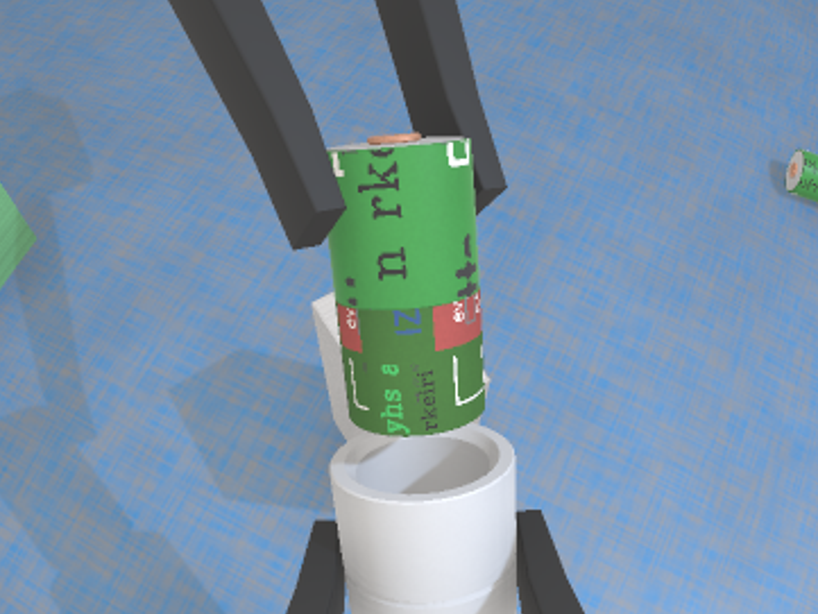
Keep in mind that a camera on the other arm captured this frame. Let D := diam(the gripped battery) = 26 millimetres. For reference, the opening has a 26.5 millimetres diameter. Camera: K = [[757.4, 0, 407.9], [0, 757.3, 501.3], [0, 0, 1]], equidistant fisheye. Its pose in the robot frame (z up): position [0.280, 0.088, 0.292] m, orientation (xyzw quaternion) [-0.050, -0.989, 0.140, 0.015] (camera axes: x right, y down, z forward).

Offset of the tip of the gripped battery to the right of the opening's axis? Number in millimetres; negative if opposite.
-0.1
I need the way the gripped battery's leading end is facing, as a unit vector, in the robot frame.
[-0.02, 0.70, -0.71]
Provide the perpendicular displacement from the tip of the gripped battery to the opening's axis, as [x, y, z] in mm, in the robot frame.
[-0.1, 0.2, 0.2]
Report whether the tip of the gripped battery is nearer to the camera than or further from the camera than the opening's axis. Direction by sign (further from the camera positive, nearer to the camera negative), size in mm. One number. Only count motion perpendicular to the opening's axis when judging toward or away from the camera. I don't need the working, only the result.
0.2
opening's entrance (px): x=421, y=456
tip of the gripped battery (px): x=417, y=409
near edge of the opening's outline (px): x=424, y=488
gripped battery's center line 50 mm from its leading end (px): x=394, y=142
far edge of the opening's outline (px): x=419, y=428
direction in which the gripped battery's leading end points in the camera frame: [0.08, 0.87, 0.49]
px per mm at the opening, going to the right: 5.1
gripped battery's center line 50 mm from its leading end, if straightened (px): x=394, y=142
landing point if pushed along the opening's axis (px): x=421, y=455
